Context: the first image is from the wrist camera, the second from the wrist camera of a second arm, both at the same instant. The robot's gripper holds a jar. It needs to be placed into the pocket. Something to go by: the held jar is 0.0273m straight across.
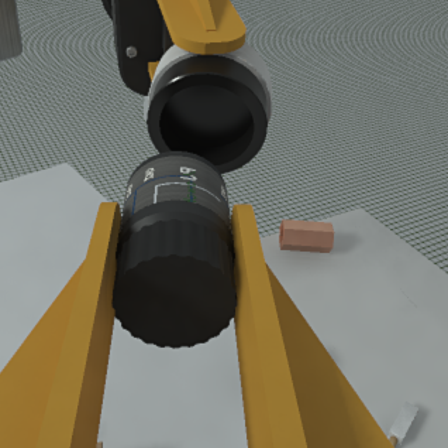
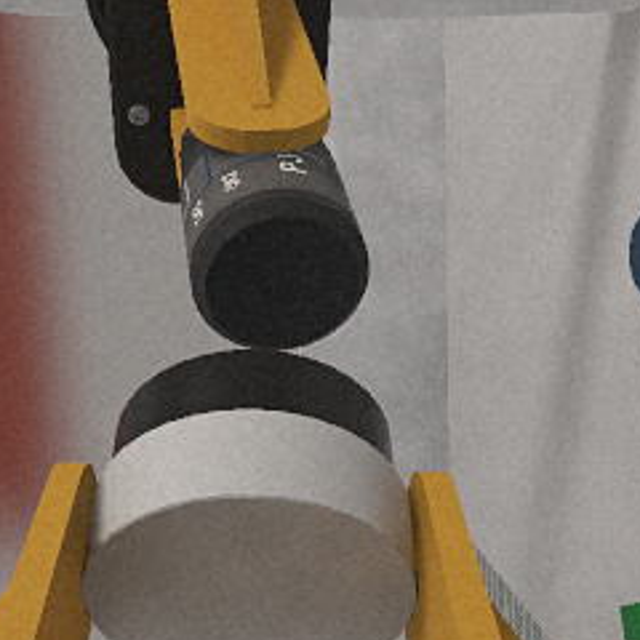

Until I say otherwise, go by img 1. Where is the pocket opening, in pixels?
(206, 127)
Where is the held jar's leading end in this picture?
(176, 192)
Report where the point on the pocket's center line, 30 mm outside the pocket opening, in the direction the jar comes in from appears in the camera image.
(197, 188)
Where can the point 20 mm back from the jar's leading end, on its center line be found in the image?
(175, 235)
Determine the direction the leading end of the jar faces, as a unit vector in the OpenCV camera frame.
[0.00, -0.52, 0.86]
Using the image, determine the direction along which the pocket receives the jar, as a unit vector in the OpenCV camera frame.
[0.11, -0.62, 0.78]
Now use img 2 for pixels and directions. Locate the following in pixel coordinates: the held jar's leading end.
(282, 285)
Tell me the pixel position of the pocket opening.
(253, 447)
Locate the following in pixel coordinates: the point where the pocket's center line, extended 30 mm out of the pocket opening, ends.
(257, 303)
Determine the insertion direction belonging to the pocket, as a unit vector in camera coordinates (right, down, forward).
[-0.01, 0.73, -0.68]
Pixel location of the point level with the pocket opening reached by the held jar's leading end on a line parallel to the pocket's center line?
(282, 419)
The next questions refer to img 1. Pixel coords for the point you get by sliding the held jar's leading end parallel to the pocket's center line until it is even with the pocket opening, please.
(187, 136)
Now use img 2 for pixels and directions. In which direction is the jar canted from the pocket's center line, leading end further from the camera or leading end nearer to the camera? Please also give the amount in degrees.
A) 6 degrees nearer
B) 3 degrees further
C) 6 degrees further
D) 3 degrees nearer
A
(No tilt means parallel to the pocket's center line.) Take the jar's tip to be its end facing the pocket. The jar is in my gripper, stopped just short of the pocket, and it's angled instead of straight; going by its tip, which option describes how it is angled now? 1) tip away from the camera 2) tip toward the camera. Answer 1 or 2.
2
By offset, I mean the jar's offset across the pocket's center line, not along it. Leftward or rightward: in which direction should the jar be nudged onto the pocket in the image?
Leftward
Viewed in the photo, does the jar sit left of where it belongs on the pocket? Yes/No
No
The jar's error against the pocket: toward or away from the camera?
Toward
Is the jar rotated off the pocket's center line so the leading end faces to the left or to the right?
Right
